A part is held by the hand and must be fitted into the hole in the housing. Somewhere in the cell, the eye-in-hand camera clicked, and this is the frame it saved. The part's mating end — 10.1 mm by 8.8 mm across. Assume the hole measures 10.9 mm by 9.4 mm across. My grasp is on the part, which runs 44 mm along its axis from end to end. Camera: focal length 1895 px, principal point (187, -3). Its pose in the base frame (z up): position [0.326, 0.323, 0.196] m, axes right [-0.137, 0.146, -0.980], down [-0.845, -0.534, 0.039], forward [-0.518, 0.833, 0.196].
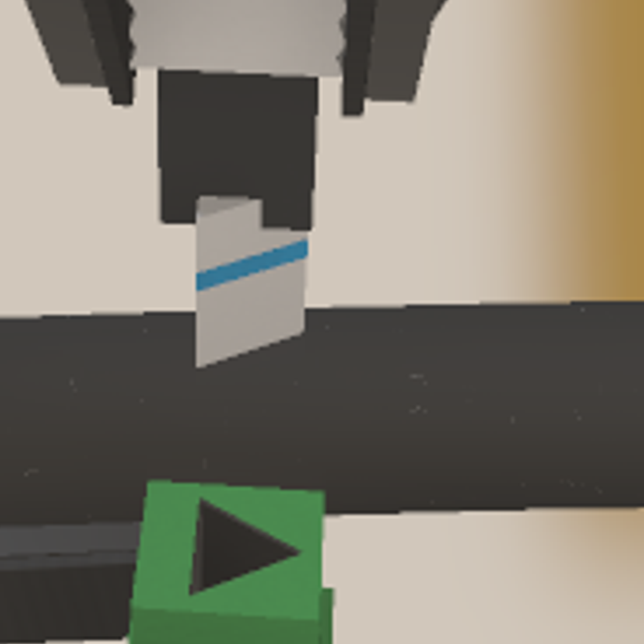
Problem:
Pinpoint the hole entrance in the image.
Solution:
(230, 547)
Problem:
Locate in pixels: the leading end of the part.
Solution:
(234, 329)
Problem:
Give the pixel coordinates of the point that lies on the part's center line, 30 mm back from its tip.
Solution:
(239, 37)
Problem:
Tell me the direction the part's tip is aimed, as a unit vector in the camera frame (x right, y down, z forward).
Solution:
[0.00, 0.84, 0.54]
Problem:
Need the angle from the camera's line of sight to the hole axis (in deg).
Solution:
41°
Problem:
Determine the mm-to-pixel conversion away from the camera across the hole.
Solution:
8.4
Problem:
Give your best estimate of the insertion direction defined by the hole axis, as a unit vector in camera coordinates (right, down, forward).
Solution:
[0.00, 0.84, 0.54]
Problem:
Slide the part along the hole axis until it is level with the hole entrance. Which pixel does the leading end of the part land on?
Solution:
(230, 547)
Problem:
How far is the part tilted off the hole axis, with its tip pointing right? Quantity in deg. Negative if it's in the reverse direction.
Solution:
0
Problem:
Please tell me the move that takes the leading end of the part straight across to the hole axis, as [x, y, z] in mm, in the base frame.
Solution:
[0.0, 0.0, 0.0]
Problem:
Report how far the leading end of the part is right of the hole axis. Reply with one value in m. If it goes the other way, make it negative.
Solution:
0.0000
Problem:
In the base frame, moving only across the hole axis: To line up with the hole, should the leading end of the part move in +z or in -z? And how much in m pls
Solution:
0.0000 m
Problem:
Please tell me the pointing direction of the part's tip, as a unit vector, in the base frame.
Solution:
[-0.99, 0.00, 0.14]
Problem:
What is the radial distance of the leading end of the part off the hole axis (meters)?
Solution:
0.0000 m
